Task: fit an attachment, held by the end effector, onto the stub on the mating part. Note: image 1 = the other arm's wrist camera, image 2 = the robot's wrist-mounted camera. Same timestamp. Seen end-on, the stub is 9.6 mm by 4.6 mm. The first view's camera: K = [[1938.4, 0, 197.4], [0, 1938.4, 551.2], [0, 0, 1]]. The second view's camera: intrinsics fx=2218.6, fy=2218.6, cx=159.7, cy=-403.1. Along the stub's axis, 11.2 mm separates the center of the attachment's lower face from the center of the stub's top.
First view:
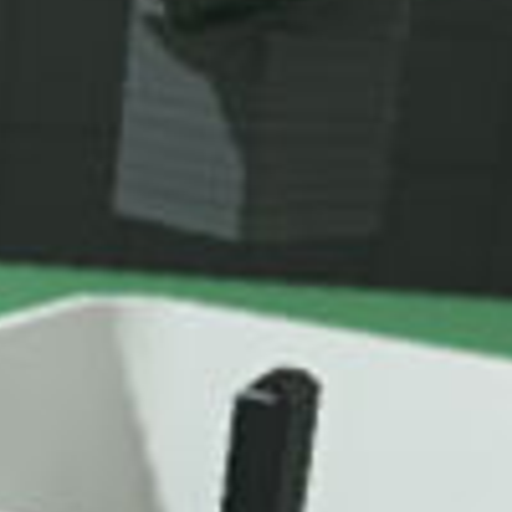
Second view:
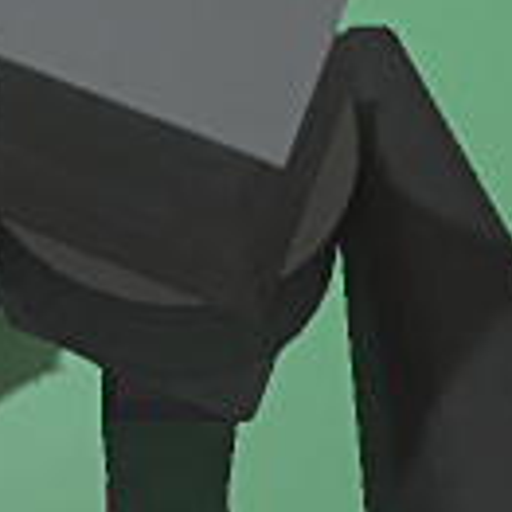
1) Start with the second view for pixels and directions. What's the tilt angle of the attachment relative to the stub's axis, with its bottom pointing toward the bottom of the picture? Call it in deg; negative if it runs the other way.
0.1
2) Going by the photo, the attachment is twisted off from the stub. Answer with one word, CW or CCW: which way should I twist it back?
CCW
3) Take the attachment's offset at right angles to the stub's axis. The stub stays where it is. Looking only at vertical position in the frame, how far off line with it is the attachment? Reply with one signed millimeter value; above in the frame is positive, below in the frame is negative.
+4.0 mm
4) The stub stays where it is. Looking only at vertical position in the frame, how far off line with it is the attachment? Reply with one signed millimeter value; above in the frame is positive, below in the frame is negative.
+4.0 mm
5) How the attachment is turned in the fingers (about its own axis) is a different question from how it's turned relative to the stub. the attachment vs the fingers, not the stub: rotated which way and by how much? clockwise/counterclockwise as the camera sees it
clockwise, 22.1°
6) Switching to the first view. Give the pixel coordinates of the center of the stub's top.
(280, 374)
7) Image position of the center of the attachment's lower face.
(247, 224)
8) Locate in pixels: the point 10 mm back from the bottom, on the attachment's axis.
(263, 91)
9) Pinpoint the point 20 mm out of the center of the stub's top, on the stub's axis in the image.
(314, 114)
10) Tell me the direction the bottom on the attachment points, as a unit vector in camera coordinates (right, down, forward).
[-0.11, 0.95, 0.29]
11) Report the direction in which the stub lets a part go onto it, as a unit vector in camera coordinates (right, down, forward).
[-0.11, 0.95, 0.29]
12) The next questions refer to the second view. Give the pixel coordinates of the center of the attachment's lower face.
(161, 283)
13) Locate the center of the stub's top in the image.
(169, 383)
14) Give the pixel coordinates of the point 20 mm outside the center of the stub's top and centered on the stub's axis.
(170, 309)
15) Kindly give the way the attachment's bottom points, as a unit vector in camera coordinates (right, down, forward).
[0.00, 0.53, 0.85]
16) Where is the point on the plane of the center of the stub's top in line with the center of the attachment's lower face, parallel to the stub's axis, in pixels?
(161, 326)
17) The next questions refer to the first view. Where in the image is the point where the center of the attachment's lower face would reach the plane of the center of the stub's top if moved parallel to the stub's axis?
(230, 367)
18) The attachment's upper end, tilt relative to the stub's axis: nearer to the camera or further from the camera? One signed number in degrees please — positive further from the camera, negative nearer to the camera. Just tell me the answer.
-0.1
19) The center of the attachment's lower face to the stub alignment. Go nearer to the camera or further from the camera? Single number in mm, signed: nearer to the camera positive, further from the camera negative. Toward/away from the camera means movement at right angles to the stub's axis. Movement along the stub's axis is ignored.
0.4
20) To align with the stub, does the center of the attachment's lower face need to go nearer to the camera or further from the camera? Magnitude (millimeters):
Nearer, 0.4 mm
